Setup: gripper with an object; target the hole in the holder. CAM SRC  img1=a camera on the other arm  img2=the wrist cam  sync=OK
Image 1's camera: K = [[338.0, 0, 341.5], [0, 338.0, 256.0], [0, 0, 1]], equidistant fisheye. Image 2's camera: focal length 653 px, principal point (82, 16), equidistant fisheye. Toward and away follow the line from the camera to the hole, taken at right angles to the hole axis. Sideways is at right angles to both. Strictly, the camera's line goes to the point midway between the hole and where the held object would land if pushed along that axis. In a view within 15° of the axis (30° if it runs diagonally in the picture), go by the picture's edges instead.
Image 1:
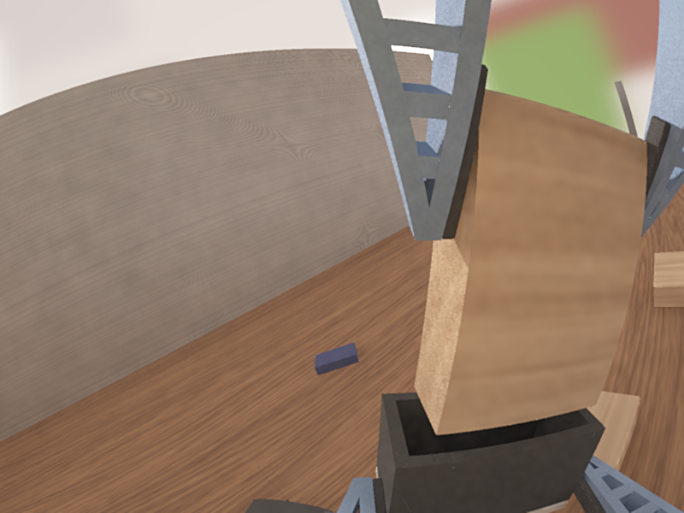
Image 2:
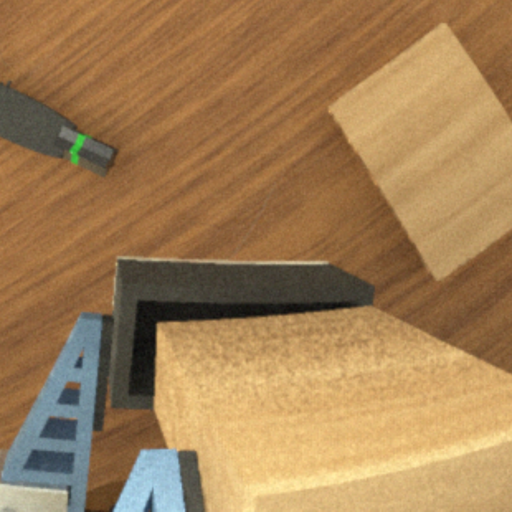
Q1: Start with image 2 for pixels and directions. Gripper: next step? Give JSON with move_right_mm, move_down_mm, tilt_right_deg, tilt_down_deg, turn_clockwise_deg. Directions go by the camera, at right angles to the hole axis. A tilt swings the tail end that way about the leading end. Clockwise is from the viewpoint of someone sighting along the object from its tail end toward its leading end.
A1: {"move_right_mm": -2.6, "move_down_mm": -0.4, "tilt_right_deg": -3, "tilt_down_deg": 0, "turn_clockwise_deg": 3}
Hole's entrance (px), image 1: (494, 415)
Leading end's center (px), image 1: (509, 402)
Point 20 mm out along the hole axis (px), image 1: (513, 334)
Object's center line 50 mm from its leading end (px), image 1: (552, 162)
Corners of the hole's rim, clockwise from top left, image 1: (395, 400), (551, 382), (590, 423), (408, 456)
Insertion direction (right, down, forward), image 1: [0.00, 0.98, 0.20]
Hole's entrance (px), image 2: (247, 351)
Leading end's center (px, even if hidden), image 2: (266, 358)
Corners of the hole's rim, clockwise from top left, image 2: (137, 299), (360, 301), (347, 392), (127, 395)
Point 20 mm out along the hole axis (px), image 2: (275, 389)
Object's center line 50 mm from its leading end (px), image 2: (393, 487)
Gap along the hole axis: 4 mm
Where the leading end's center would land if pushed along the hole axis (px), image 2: (261, 352)
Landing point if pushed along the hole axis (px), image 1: (505, 414)
